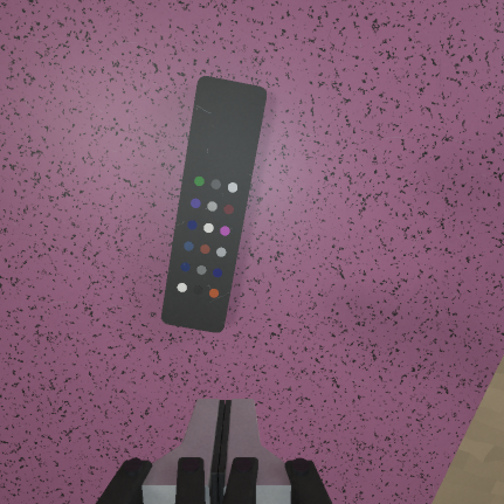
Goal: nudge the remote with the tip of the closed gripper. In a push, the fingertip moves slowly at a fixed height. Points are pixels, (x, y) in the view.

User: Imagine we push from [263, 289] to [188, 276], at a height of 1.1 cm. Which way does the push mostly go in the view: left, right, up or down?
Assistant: left

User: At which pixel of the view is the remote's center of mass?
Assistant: [212, 209]

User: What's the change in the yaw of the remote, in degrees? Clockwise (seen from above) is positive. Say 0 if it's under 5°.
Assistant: 25
